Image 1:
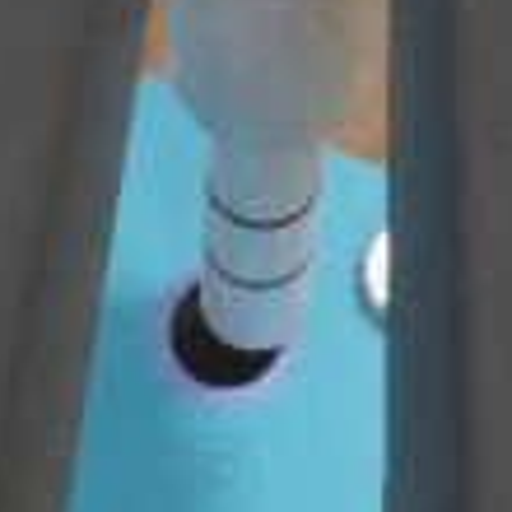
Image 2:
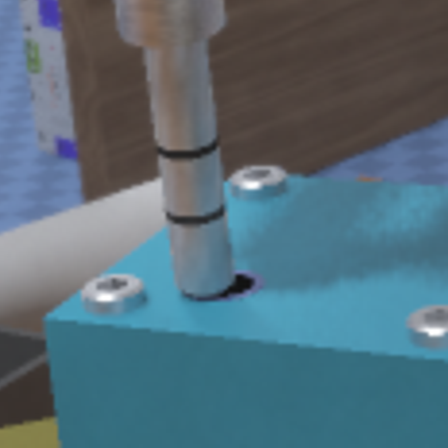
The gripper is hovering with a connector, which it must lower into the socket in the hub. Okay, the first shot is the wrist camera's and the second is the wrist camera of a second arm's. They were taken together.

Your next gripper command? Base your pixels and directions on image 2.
Swing the connector's top 8 degrees away from the camera, pivoting on its lower end. Shift the connector 1.8 mm right and 1.2 mm away from the camera. Then guide it straight in.
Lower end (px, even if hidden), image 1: (254, 305)
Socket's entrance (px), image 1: (226, 332)
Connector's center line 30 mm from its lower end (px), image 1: (271, 54)
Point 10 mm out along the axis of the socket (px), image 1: (230, 280)
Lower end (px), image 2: (205, 287)
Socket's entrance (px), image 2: (222, 285)
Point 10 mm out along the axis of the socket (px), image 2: (212, 195)
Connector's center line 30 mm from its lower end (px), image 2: (172, 25)
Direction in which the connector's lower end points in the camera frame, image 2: [0.14, 0.93, 0.33]
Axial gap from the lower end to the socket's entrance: 0.5 mm
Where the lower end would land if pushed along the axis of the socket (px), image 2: (206, 291)
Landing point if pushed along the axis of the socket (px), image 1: (254, 307)
